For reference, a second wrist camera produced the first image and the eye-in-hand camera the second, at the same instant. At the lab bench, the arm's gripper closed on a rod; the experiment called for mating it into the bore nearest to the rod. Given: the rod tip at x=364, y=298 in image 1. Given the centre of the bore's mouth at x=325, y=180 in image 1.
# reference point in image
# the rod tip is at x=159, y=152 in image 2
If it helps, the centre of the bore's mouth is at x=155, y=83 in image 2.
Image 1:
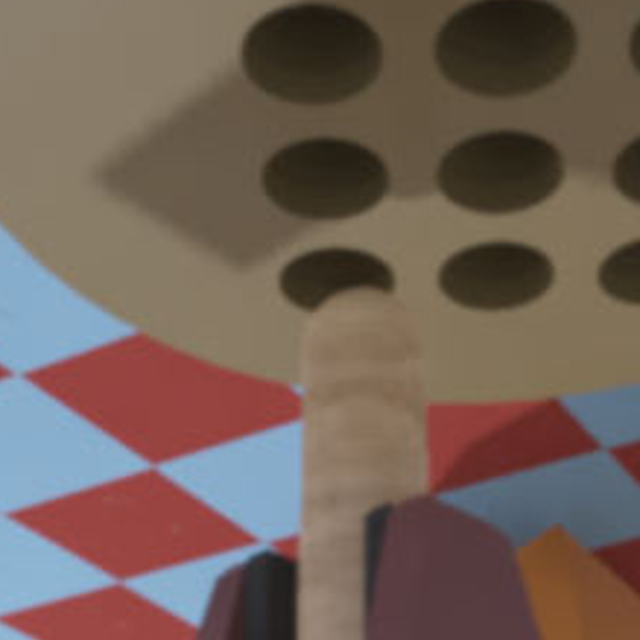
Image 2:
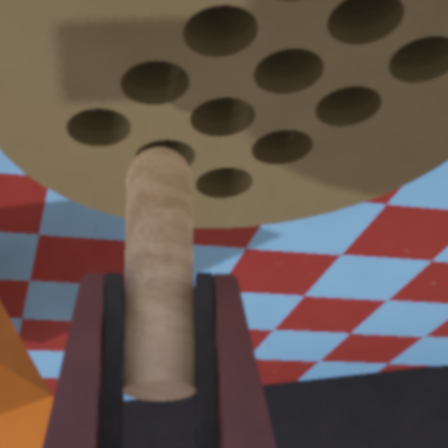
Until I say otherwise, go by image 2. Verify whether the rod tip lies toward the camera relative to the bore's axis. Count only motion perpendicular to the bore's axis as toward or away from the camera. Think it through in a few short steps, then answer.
Image 2: tip at x=159, y=152, bore at x=155, y=83
Image 1: tip at x=364, y=298, bore at x=325, y=180
Let g be the gap along the axis, d the offset away from image 2's camera, and s the offset to the right in image 2
s ≈ 0.1 mm
In image 2 it looks 8.6 mm out along the axis: 0.78 g + 0.62 d = 8.6
In image 1 it looks 2.7 mm across the axis (right is positive): 0.72 d + 0.69 s = 2.7
Solving: g = 8.1 mm, d = 3.7 mm
Answer: no

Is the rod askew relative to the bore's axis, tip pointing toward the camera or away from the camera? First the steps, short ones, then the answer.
If it were straight, the rod would be seen about 56° from end-on
It's seen about 58° from end-on
Its tail end leans 58 - 56 = 2° away from the camera, so its tip points toward the camera
Answer: toward

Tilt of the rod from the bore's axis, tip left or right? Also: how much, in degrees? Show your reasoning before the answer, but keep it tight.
Tip at x=159, y=152
30 mm back along its center line: x=159, y=383
If it were straight, that would be at x=170, y=379
The difference has a component of 11.9 px left
At about 9.0 px/mm, that's 11.9 / 9.0 = 1.3 mm
Its tail end leans asin(1.3 / 30) = 2° that way, so its tip points right
Answer: right, 2°

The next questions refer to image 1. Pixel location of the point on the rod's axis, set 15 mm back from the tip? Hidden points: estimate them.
x=364, y=499

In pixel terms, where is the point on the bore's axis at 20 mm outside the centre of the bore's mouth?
x=324, y=431

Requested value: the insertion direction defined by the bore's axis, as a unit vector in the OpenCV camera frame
[0.00, -0.88, 0.48]

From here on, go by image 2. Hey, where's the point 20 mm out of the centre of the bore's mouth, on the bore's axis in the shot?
x=162, y=220

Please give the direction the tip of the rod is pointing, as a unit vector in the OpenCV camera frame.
[0.00, -0.90, 0.43]

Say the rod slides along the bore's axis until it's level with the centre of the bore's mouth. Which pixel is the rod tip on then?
x=156, y=101

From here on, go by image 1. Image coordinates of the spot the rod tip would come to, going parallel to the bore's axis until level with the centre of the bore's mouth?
x=363, y=203

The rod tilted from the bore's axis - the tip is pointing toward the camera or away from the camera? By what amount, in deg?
toward, 3°

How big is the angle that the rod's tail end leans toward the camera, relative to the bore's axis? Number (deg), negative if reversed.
-3
